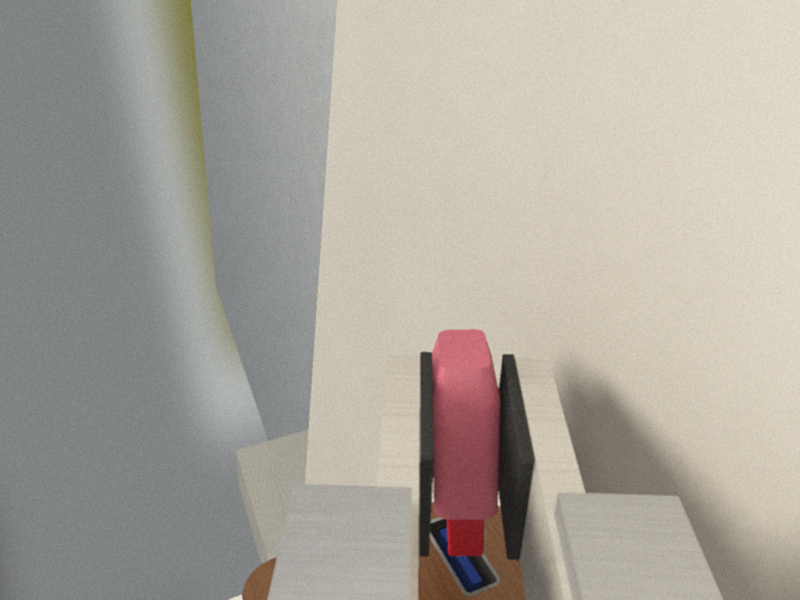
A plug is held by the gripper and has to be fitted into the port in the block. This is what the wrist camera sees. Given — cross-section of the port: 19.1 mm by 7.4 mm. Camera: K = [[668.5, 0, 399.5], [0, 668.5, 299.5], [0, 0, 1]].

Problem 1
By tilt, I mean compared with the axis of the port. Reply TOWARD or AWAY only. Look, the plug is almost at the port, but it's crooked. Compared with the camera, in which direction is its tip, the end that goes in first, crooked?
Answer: TOWARD

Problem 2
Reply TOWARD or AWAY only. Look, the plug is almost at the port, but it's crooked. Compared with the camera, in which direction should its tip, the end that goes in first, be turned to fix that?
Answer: AWAY

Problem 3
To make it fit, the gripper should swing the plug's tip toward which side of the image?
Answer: Left

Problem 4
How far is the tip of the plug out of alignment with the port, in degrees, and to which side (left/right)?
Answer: 5 degrees, right

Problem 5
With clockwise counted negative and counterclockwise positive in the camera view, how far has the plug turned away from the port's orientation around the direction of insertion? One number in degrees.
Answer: -27°

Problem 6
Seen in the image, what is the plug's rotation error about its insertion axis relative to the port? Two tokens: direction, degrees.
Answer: clockwise 27
